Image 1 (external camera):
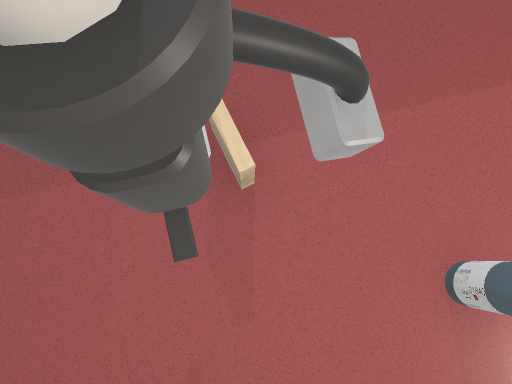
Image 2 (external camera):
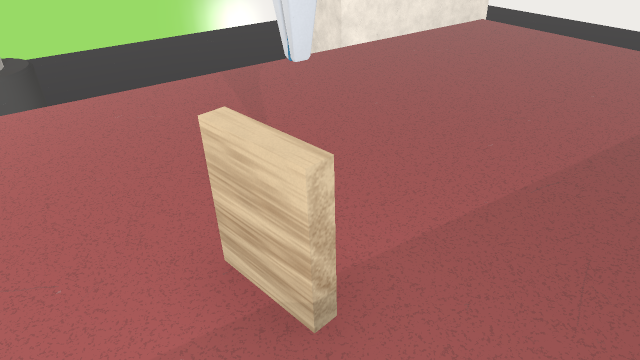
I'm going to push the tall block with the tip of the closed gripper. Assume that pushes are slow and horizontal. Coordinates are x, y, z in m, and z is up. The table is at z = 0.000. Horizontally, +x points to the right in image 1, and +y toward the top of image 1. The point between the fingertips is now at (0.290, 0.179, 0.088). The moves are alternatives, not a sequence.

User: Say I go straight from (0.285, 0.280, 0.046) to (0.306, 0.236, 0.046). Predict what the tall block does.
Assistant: It slides along with almost no turn.

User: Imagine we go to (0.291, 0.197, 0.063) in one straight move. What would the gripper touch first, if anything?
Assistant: Nothing

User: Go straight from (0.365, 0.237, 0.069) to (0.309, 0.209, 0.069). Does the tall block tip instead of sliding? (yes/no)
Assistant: yes

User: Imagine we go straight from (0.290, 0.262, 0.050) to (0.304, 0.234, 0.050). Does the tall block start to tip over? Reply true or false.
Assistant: false

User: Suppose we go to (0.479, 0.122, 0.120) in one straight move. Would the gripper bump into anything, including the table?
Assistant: No
